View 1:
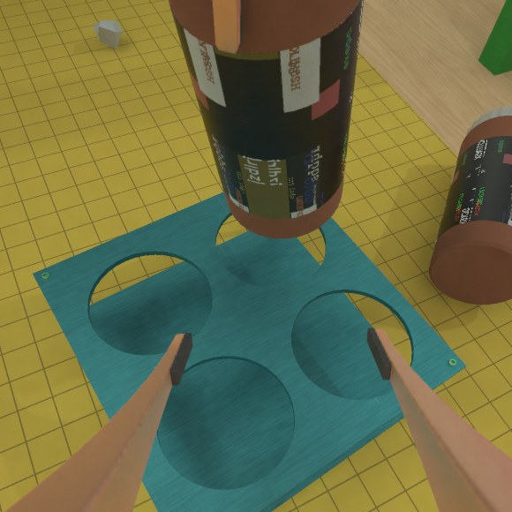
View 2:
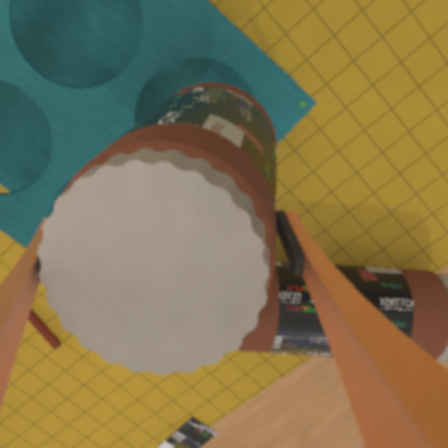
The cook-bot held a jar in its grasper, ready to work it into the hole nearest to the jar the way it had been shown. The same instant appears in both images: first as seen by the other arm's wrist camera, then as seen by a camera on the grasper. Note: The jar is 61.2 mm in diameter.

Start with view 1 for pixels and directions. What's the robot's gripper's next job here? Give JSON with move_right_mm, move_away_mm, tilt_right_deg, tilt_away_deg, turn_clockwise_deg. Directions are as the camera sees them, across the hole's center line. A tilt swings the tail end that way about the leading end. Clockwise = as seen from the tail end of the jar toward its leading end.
{"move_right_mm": -3.9, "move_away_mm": -5.0, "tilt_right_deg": 7, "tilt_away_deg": 10, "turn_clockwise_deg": 0}
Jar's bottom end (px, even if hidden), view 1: (283, 189)
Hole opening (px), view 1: (271, 241)
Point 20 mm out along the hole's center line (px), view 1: (273, 218)
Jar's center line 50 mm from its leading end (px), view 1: (277, 114)
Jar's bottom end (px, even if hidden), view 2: (211, 147)
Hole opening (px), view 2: (195, 120)
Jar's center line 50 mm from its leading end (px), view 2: (197, 175)
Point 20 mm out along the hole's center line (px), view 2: (197, 131)
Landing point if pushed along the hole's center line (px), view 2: (206, 125)
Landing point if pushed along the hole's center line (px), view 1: (278, 235)
